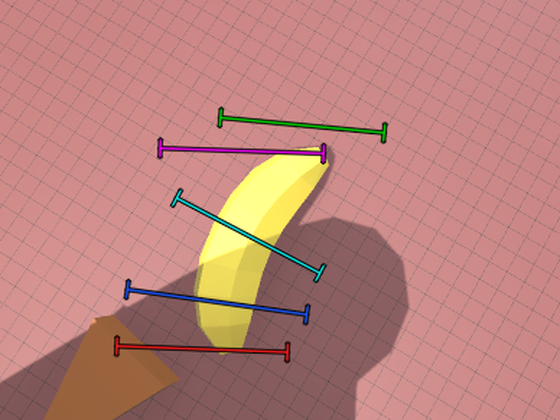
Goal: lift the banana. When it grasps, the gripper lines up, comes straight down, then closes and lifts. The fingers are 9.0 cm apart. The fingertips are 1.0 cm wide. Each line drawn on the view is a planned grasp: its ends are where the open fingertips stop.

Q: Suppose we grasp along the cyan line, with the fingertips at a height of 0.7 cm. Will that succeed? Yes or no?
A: Yes
